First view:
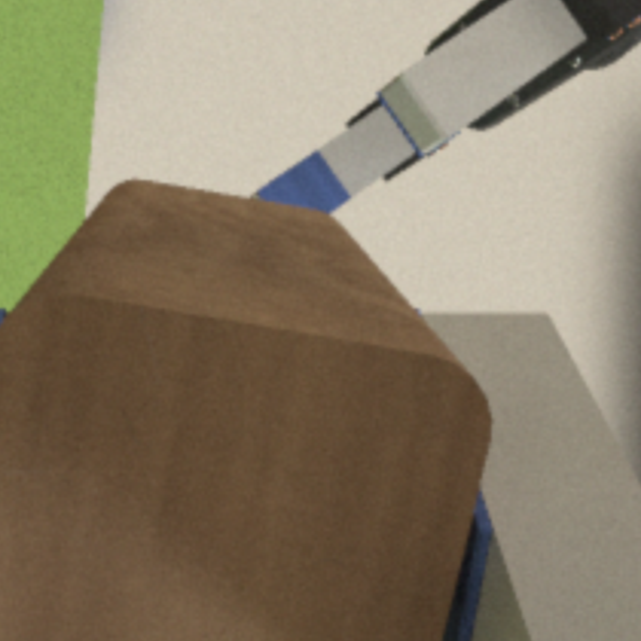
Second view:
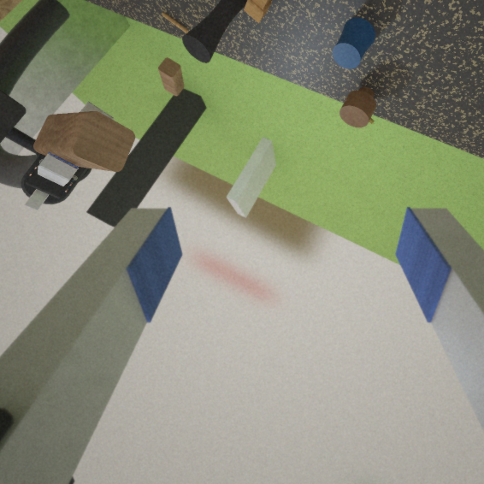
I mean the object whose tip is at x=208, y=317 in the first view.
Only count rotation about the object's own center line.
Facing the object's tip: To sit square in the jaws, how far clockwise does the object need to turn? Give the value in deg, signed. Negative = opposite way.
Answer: 10
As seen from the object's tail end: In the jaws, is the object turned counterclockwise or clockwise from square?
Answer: Clockwise
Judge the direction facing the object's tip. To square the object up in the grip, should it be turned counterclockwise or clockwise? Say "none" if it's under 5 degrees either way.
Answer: Clockwise
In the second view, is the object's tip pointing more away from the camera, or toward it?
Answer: Toward
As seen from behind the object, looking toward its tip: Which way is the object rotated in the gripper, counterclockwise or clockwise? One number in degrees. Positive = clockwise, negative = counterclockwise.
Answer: 10
